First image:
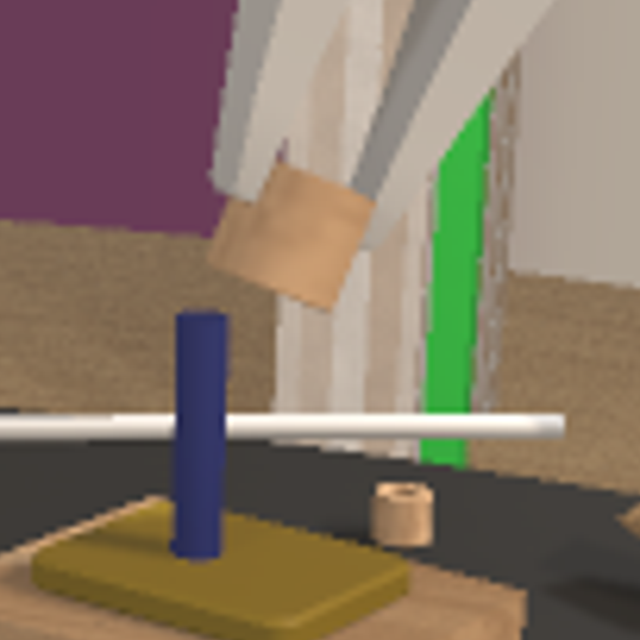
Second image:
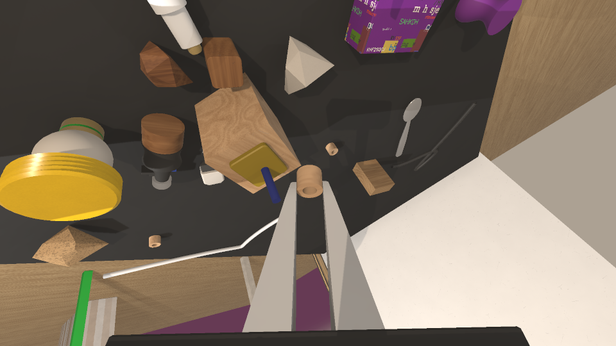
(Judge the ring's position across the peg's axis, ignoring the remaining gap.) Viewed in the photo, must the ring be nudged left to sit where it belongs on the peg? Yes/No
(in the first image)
Yes

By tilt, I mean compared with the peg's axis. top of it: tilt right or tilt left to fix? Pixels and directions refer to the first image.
left

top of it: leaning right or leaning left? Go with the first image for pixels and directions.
right

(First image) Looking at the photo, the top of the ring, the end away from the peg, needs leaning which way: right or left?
left

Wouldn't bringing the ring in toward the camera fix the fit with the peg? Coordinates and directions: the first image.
No

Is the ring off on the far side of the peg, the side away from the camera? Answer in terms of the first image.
No

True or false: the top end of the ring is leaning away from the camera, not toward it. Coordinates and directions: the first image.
True

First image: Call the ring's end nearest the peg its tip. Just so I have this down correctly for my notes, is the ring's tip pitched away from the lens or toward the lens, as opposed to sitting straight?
Toward

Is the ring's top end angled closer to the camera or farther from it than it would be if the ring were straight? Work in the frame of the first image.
It's angled farther from the camera.
